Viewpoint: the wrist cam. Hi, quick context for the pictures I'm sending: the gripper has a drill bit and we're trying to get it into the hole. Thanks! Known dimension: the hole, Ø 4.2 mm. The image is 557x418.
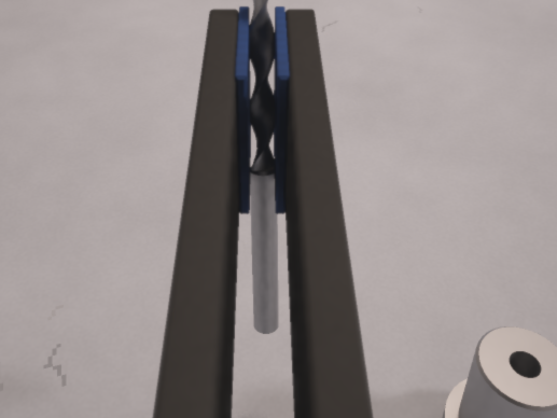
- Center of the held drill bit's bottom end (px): (266, 327)
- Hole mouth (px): (525, 364)
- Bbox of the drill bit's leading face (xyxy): [253, 318, 278, 335]
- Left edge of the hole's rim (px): (509, 360)
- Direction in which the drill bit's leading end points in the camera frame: [0.02, 0.94, 0.35]
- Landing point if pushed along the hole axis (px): (266, 335)

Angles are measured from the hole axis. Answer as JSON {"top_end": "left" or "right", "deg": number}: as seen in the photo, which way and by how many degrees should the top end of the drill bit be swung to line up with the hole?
{"top_end": "right", "deg": 4}

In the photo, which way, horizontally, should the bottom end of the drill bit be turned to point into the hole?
Left

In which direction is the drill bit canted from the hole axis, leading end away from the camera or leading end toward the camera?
Toward

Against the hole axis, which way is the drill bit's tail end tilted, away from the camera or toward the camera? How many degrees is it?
Away, 11°
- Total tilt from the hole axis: 12°
